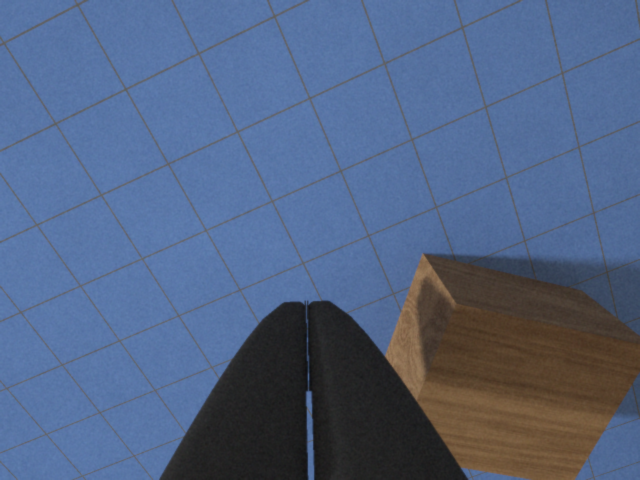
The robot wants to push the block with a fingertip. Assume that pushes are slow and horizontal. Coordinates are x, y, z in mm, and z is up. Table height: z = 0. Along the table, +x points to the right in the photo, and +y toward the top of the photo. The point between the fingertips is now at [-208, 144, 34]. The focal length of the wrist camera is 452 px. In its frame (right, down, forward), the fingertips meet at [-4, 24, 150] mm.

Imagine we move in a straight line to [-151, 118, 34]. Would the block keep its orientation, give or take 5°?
Yes.
